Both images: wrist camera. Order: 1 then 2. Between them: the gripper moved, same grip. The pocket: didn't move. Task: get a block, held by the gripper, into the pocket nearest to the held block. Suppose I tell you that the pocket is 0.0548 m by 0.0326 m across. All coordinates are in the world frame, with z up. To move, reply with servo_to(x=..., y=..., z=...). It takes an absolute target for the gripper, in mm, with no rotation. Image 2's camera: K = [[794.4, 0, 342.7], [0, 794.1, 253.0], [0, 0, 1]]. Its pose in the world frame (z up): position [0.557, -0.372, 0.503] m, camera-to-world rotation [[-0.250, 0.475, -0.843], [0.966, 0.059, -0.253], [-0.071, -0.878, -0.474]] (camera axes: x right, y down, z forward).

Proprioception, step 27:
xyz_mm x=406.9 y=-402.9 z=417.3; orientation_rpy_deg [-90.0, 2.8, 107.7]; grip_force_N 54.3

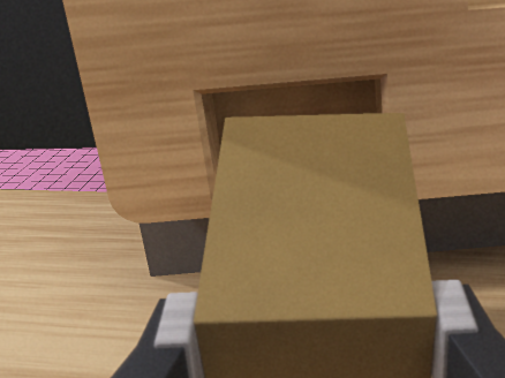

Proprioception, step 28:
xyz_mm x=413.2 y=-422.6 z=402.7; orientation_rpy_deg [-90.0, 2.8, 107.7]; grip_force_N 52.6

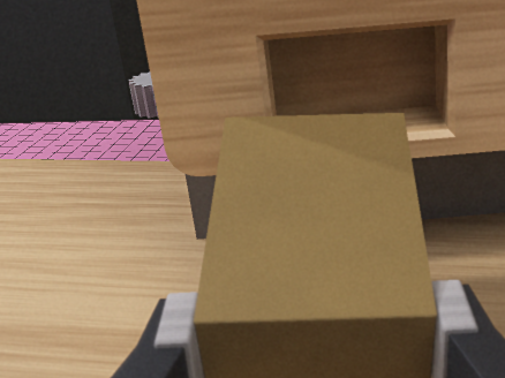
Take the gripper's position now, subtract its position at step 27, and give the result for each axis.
x=6.3 y=-19.7 z=-14.6
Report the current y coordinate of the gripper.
-422.6 mm
